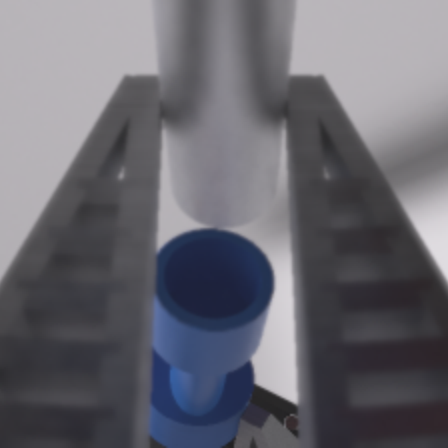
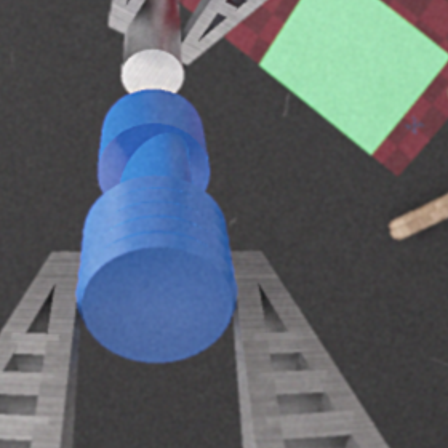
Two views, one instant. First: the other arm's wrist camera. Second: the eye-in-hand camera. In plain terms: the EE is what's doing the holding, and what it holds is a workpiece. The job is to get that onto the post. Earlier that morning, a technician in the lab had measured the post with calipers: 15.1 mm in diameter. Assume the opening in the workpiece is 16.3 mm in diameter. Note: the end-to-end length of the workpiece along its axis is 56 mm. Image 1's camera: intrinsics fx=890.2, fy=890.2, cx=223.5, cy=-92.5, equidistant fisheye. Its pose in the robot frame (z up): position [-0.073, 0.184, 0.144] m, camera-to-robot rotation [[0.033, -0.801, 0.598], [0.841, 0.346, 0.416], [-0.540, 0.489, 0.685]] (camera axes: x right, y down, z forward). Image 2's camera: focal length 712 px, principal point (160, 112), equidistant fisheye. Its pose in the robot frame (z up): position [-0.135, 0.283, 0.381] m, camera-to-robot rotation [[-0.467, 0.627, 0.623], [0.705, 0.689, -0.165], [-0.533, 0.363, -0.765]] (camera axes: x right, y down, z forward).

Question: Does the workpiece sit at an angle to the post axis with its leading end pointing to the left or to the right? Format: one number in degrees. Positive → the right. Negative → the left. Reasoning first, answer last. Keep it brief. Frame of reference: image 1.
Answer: Leading end at (212, 277)
50 mm back along its center line: (193, 397)
If it were straight, that would be at (215, 359)
The difference has a component of 21.7 px to the left
At about 4.73 px/mm, that's 21.7 / 4.73 = 4.6 mm
Its back end leans asin(4.6 / 50) = 5° that way, so its leading end points to the right
Final answer: 5

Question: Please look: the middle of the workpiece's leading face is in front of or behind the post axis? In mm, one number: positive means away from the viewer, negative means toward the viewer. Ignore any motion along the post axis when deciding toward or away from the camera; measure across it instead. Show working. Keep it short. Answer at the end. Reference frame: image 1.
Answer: Image 1: leading end at (212, 277), post at (223, 180)
Image 2: leading end at (152, 134), post at (152, 75)
Let g be the gap along the axis, d the offset away from image 1's camera, and s the offset to the right in image 1
s ≈ -1.9 mm
In image 1 it looks 16.5 mm out along the axis: 0.47 g - 0.88 d - 0.01 s = 16.5
In image 2 it looks 12.2 mm out along the axis: 0.54 g + 0.73 d + 0.43 s = 12.2
Solving: g = 28.7 mm, d = -3.4 mm
Final answer: -3.4

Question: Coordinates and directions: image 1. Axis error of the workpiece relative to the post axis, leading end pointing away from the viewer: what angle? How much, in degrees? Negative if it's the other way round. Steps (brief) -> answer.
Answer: Leading end at (212, 277)
50 mm back along its center line: (193, 397)
If it were straight, that would be at (215, 359)
The difference has a component of 39.1 px toward the viewer
At about 4.36 px/mm, that's 39.1 / 4.36 = 9.0 mm
Its back end leans asin(9.0 / 50) = 10° that way, so its leading end points away from the viewer
Final answer: 10

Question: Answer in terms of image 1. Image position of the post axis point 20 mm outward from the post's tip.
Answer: (223, 237)

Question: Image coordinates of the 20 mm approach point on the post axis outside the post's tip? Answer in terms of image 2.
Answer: (152, 124)

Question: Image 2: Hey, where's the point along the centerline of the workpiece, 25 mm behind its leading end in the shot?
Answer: (154, 195)

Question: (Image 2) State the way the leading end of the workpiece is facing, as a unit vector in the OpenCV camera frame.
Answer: [-0.02, -0.40, 0.91]

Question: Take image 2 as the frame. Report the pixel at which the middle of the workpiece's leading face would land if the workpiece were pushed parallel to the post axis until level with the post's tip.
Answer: (153, 62)

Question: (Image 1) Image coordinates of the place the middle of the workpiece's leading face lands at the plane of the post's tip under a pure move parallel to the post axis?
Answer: (210, 201)
